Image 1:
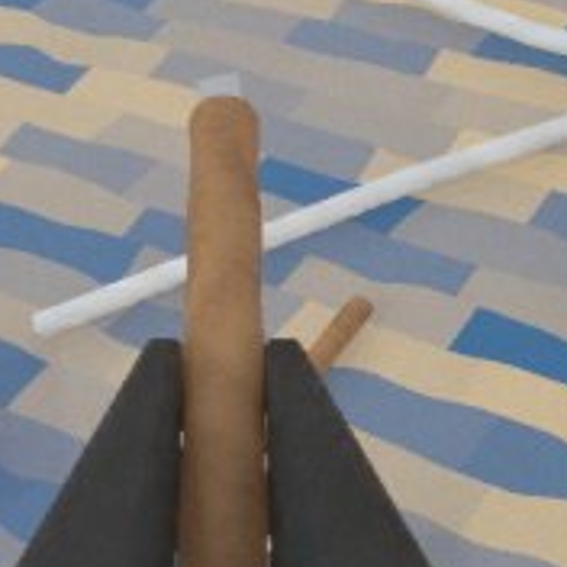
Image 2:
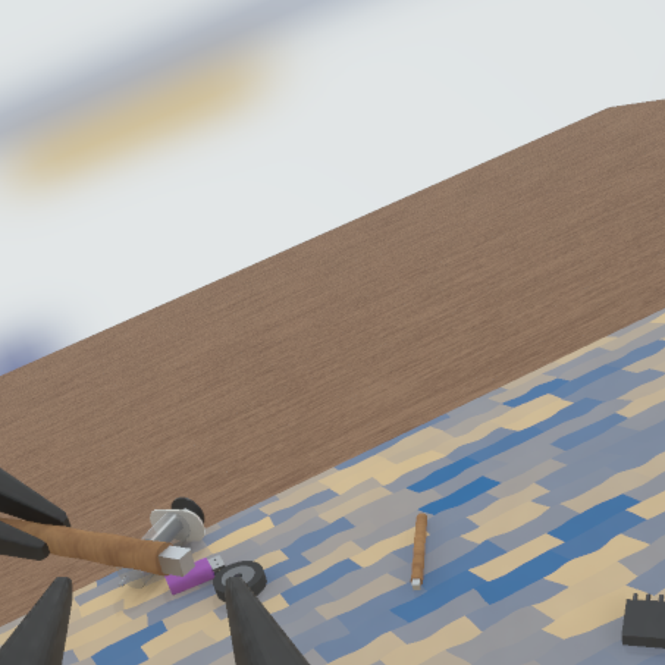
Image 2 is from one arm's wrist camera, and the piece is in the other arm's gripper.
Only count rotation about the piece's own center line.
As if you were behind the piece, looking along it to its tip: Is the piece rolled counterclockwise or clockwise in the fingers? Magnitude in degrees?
Counterclockwise, 15 deg
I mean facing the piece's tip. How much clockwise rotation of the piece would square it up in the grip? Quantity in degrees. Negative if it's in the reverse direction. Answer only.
-15
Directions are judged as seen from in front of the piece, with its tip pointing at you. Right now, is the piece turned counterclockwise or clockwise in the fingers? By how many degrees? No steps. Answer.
Clockwise, 15 deg
